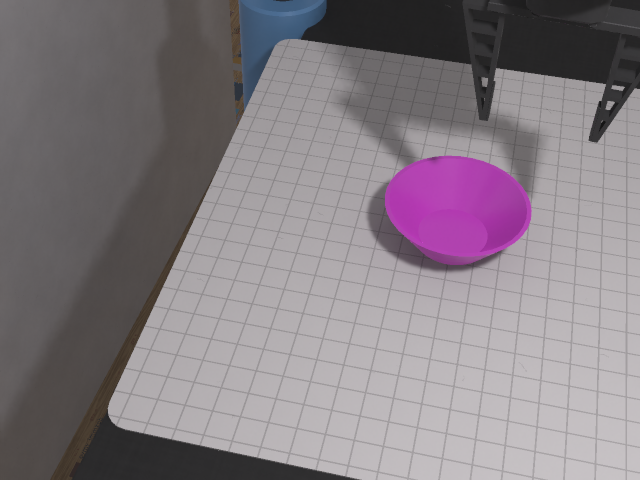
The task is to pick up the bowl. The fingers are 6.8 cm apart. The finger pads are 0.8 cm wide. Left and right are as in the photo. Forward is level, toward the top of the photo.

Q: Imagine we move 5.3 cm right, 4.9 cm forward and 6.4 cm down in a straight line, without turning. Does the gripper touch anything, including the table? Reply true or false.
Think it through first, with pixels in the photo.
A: Path of the gripper's tip: (538, 127) to (582, 154)
Height above the table: 12.4 cm to 6.0 cm
Nothing is in the way.
Answer: false
